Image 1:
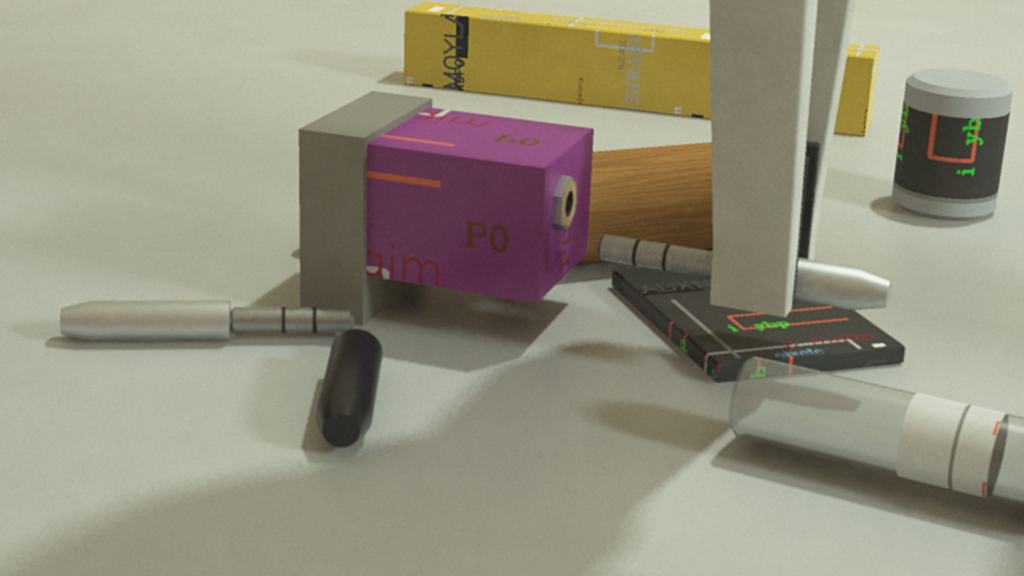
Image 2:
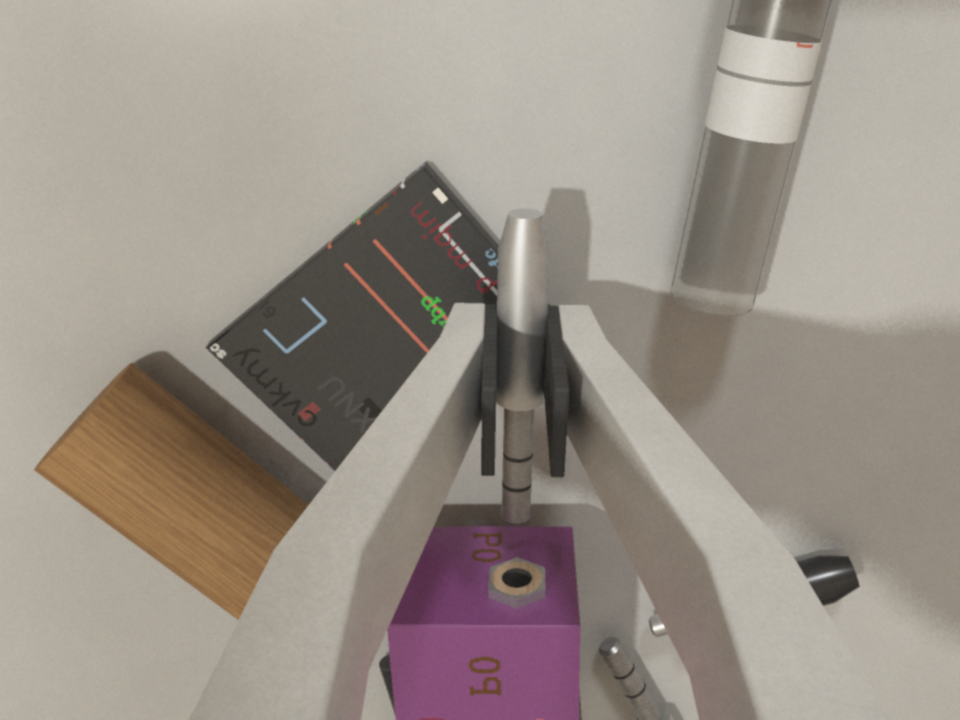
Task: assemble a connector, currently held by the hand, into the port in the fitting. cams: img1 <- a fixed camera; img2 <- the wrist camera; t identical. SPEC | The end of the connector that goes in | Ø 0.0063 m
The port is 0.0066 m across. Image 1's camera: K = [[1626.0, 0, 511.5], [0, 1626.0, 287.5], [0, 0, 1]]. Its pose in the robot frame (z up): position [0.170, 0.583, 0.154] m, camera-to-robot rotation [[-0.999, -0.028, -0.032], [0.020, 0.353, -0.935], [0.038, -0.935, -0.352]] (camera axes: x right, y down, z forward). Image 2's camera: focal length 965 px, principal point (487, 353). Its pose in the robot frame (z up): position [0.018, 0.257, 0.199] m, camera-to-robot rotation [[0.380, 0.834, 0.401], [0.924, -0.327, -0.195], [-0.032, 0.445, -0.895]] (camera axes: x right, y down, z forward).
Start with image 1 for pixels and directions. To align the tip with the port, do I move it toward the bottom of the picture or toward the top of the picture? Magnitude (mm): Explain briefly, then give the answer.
Tip at (600, 246), port at (569, 203)
Gap along the axis ≈ 8.5 mm
Pushed straight in, it lands at (567, 241)
Its miss has a component of 37.5 px toward the bottom of the picture
Scale that way ≈ 4.1 px/mm
Offset = 37.5 / 4.1 = 9.1 mm
So: Up, 9.1 mm

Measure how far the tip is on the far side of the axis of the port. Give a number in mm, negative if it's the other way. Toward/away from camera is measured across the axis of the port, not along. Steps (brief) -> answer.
Image 1: tip at (600, 246), port at (569, 203)
Image 2: tip at (515, 518), port at (516, 577)
Let g be the gap along the axis, d the offset away from image 1's camera, and s the offset downward in image 1
s ≈ 9.1 mm
In image 1 it looks 9.1 mm out along the axis: 0.96 g + 0.28 d = 9.1
In image 2 it looks 0.0 mm across the axis (right is positive): -0.94 d + 0.34 s = 0.0
Solving: g = 8.5 mm, d = 3.3 mm
So: 3.3

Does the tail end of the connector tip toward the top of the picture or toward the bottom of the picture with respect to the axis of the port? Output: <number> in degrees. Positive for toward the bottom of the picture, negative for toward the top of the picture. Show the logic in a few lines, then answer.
Tip at (600, 246)
50 mm back along its center line: (803, 279)
If it were straight, that would be at (804, 277)
The difference has a component of 2.8 px toward the bottom of the picture
At about 4.28 px/mm, that's 2.8 / 4.28 = 0.7 mm
Its tail end leans asin(0.7 / 50) = 1° that way, so its tip points toward the top of the picture
So: 1

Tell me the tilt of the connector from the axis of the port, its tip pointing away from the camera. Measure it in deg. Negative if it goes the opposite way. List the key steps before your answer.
If it were straight, the connector would be seen about 75° from end-on
It's seen about 73° from end-on
Its tail end leans 75 - 73 = 2° nearer to the camera, so its tip points further from the camera
So: 2
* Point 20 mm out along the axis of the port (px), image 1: (648, 215)
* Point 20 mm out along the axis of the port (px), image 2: (515, 500)
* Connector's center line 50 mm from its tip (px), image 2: (522, 310)
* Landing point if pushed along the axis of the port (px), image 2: (516, 549)
